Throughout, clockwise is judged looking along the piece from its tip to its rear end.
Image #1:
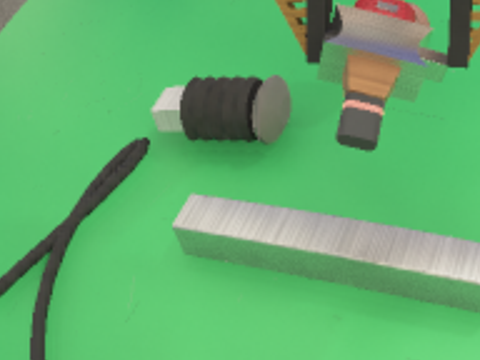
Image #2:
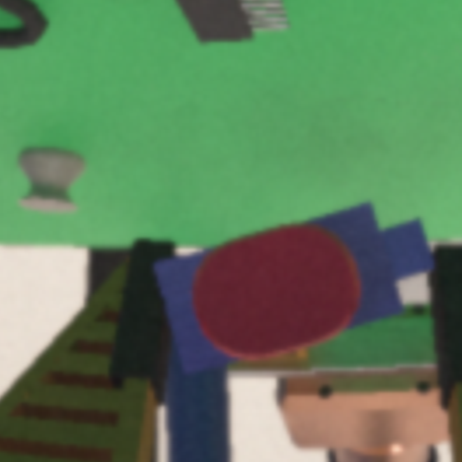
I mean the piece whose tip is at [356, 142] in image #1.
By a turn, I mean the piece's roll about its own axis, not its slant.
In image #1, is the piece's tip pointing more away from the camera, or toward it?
toward
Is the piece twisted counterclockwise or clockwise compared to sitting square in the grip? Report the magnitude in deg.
17.2° clockwise
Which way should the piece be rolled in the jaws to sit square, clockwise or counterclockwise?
counterclockwise
